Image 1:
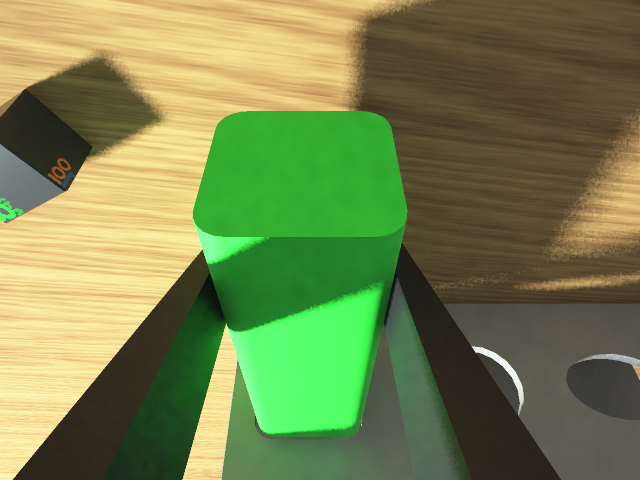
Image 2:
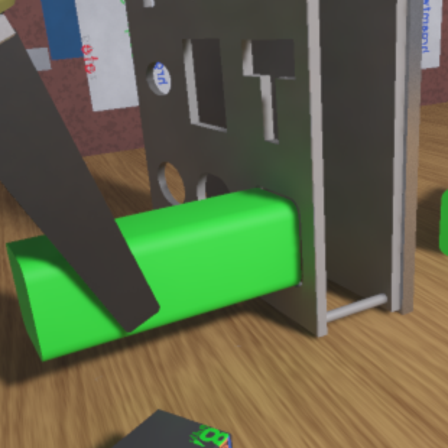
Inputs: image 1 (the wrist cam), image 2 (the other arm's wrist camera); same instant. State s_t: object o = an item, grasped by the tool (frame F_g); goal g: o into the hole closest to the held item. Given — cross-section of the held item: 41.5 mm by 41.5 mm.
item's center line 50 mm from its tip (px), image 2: (180, 260)
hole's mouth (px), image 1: (309, 385)
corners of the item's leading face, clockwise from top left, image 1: (265, 340), (356, 340), (362, 437), (256, 437)
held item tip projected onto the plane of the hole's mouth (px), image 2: (276, 235)
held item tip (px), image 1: (310, 384)
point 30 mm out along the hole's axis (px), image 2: (220, 250)
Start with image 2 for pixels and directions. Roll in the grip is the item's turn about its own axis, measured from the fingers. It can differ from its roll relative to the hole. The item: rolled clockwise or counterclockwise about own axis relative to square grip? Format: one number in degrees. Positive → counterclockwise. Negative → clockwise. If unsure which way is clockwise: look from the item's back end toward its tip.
0
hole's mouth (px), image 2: (276, 235)
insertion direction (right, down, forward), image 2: [0.88, -0.25, 0.40]
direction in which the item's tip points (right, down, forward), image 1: [0.00, 0.67, 0.75]
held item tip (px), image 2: (275, 235)
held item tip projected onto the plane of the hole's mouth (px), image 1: (310, 384)
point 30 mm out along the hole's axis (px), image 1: (307, 352)
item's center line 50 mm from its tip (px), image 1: (308, 325)
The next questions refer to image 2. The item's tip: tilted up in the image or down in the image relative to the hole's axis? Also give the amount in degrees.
0°
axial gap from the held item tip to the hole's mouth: 0 mm
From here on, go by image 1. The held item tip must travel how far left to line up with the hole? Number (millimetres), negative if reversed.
+1
